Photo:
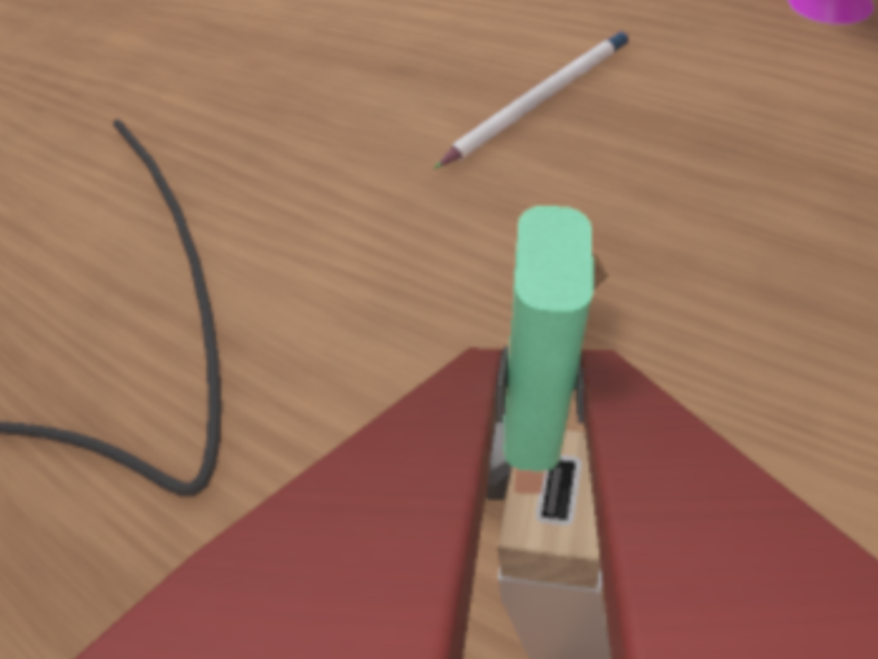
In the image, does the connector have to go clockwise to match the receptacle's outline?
Yes.
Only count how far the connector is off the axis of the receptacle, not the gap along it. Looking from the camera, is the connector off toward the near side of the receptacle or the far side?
Near side
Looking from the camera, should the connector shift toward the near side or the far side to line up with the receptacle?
Far side
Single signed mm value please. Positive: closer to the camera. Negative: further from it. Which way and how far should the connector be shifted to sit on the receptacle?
-2.7
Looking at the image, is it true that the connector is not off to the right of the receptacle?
Yes
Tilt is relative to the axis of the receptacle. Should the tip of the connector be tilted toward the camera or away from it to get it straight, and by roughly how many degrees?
Toward the camera, 2°
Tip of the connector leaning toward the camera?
No
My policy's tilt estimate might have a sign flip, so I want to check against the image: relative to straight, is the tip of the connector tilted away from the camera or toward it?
The tip is tilted away from the camera.
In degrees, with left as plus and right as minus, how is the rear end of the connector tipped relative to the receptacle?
-5°
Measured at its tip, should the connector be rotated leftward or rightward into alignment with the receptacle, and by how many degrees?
Rightward, 5°
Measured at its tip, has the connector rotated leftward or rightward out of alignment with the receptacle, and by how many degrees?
Leftward, 5°
